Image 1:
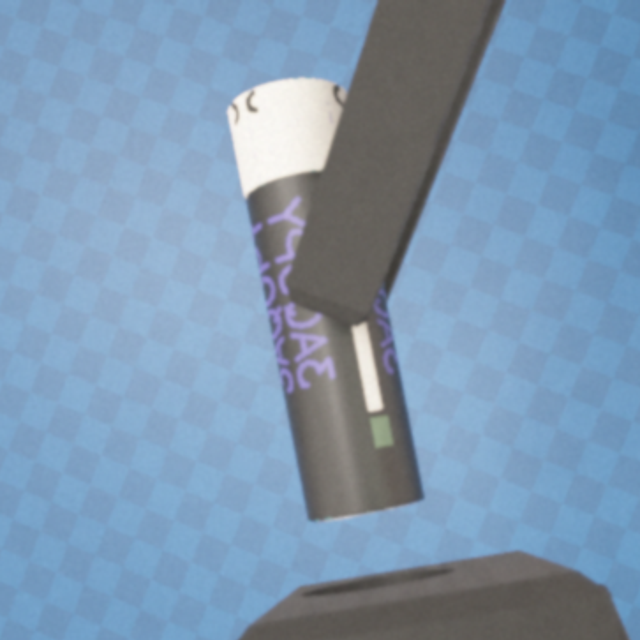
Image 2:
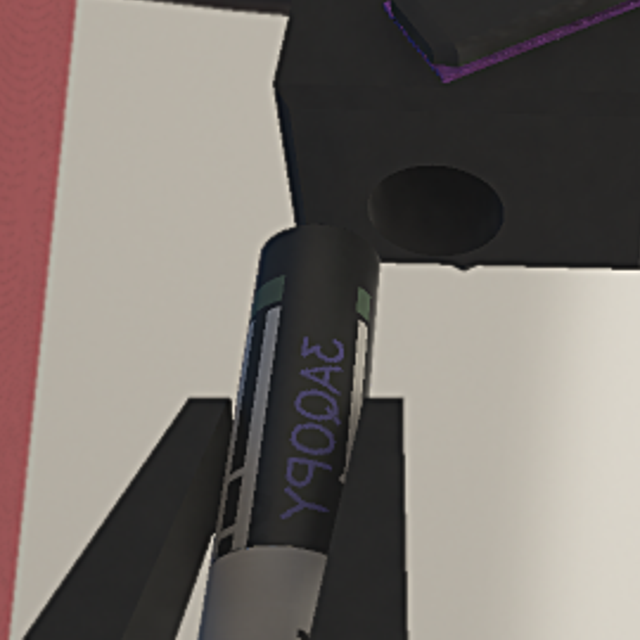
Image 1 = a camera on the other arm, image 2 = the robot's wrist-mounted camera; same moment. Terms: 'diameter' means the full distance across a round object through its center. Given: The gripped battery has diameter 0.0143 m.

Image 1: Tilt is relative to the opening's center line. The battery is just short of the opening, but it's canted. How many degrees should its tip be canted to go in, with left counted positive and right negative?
+2°

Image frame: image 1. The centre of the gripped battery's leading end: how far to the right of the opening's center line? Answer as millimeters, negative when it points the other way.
0.0

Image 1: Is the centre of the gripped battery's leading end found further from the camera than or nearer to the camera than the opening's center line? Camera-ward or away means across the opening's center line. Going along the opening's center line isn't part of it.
further

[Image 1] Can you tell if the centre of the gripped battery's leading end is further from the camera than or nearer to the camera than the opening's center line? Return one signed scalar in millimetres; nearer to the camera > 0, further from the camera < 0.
-13.2

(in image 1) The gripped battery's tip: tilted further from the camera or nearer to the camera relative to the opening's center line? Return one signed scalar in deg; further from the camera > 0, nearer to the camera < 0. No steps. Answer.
2

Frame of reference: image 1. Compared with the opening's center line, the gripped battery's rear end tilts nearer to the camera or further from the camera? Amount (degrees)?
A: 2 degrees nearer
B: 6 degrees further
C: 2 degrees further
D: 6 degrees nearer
A
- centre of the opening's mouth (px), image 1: (378, 582)
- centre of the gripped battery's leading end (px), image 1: (367, 512)
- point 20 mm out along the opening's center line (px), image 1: (349, 397)
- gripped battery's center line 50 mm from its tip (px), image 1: (287, 101)
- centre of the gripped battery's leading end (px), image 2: (320, 259)
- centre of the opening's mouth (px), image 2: (435, 212)
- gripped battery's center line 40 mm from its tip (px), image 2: (280, 586)
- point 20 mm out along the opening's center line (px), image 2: (422, 347)
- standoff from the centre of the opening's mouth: 7.5 mm
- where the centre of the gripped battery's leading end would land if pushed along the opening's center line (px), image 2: (328, 211)
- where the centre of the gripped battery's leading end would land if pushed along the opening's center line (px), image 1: (377, 574)
